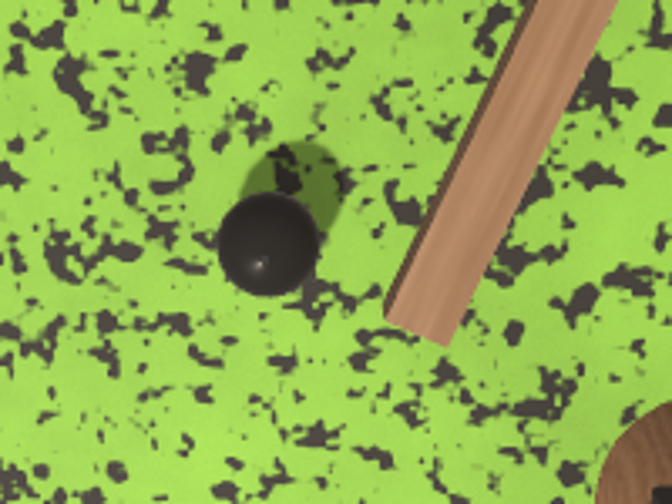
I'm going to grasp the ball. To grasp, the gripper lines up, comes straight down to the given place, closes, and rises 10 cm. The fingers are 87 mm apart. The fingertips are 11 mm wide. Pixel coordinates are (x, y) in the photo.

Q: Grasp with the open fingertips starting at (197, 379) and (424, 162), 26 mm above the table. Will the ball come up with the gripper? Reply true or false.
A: false
